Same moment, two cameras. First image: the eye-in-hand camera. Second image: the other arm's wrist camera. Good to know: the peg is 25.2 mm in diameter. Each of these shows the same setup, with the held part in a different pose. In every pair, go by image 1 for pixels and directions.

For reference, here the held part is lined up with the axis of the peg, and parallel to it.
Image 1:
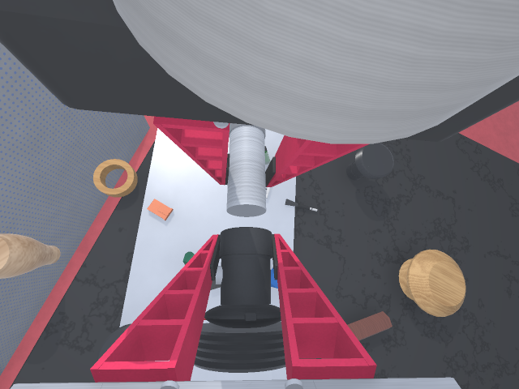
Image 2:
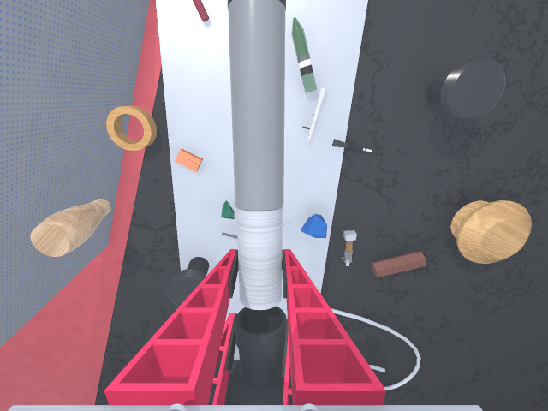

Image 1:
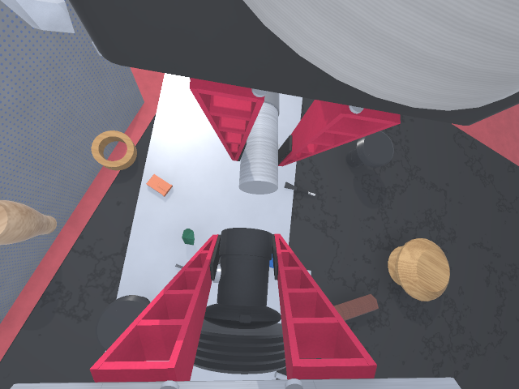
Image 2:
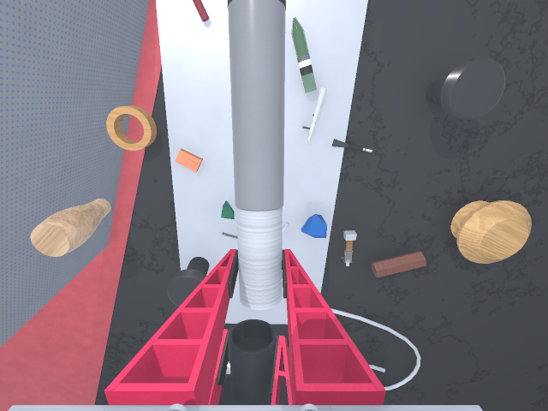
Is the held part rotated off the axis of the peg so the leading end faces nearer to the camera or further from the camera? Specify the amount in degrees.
Further, 2 degrees
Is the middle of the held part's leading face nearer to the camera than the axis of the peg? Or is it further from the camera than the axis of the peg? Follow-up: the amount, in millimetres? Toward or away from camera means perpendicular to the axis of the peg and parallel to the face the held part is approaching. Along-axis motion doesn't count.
Further, 2 mm
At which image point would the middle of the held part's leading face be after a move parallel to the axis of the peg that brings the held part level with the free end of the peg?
[249, 189]
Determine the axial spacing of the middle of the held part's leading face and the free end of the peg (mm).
29 mm
